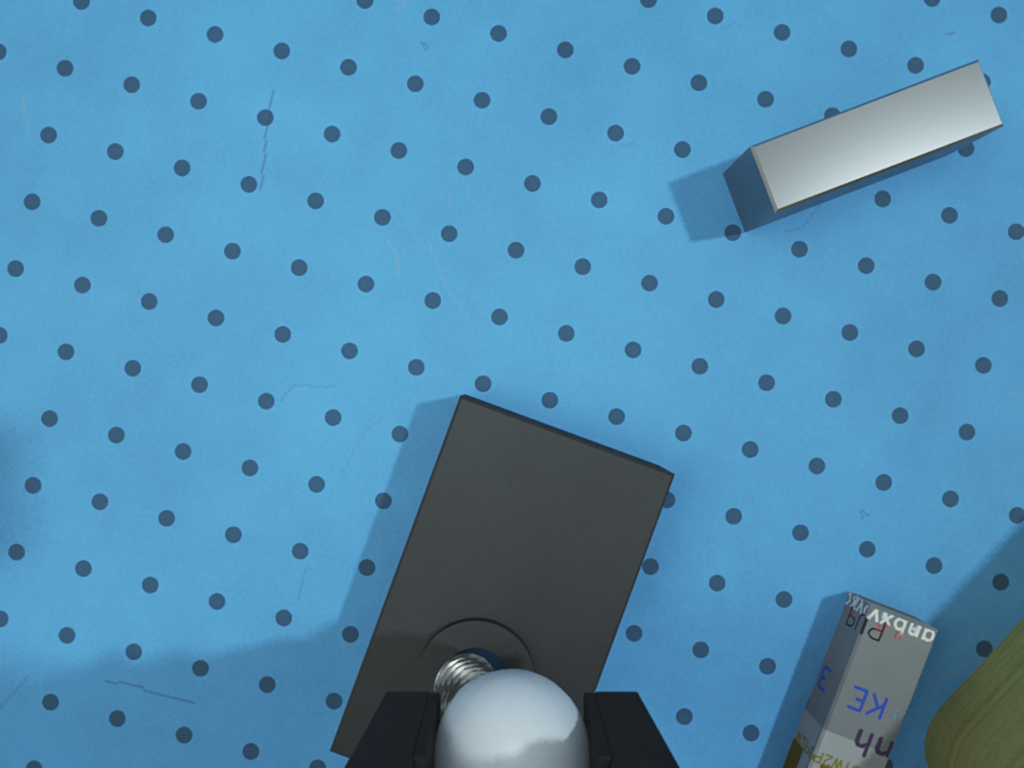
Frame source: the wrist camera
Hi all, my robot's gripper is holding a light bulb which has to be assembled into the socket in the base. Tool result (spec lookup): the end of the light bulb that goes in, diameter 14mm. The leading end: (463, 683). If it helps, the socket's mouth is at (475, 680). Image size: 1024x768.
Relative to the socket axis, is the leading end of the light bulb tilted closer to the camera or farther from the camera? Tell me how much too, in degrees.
Farther, 4°
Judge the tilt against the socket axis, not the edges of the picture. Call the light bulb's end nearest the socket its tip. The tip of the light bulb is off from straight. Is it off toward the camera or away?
away
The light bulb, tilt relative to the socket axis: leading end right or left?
Left
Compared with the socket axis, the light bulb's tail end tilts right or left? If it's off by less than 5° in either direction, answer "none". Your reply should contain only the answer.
Right
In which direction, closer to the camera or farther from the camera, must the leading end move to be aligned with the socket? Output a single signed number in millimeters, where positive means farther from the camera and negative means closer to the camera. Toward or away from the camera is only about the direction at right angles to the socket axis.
2.4
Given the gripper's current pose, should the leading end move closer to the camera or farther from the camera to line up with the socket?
Farther
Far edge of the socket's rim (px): (470, 712)
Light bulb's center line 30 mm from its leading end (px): (510, 751)
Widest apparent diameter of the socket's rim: 66 px
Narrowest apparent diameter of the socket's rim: 65 px
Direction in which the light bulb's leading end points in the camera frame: [-0.34, 0.01, 0.94]
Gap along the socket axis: 8.1 mm
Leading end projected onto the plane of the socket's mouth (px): (466, 668)
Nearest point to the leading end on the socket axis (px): (473, 696)
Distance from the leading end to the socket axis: 3.5 mm
